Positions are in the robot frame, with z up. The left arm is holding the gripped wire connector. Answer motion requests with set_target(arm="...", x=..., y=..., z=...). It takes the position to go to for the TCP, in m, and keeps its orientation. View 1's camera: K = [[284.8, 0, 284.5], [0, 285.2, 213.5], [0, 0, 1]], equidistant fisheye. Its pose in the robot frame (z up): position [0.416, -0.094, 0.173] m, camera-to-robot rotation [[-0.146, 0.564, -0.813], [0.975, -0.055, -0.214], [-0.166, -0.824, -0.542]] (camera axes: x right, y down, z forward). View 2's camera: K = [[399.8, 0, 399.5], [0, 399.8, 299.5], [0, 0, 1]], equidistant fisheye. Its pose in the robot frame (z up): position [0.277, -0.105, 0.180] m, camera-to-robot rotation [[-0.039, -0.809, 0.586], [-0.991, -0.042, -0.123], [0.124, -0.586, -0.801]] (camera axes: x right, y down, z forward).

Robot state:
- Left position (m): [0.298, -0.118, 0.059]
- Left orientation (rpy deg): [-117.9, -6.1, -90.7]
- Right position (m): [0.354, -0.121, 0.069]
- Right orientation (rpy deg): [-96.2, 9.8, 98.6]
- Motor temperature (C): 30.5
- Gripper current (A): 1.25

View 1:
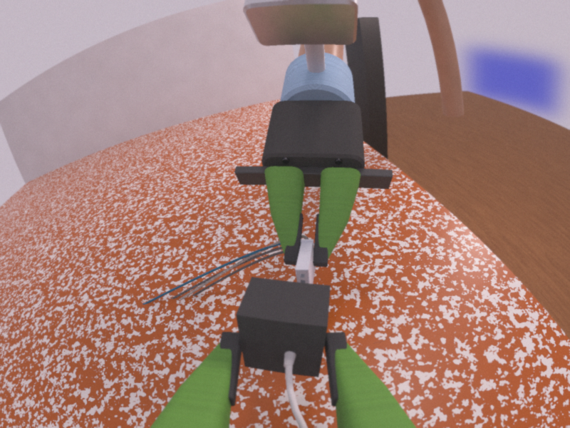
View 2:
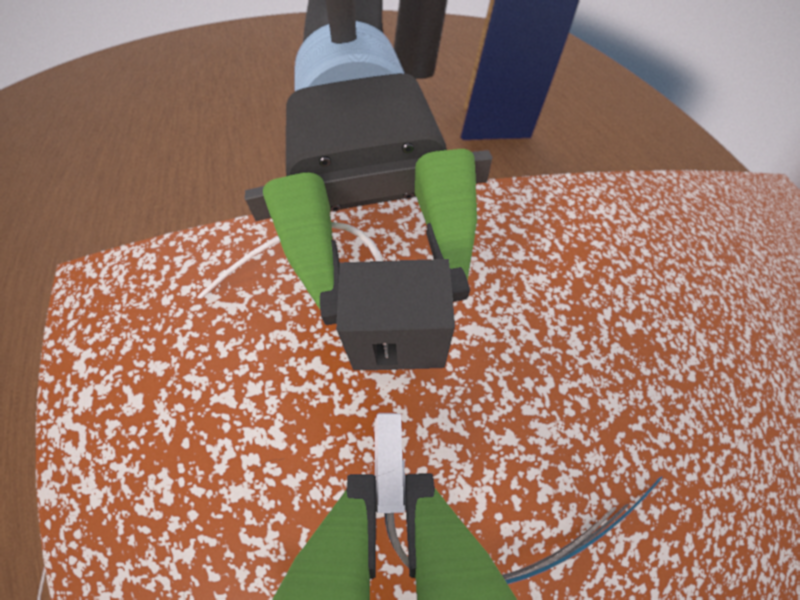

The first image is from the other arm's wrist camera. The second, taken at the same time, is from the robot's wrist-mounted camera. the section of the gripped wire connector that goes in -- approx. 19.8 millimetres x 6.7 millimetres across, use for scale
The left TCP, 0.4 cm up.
set_target(arm="left", x=0.298, y=-0.118, z=0.063)

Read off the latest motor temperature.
30.5 C
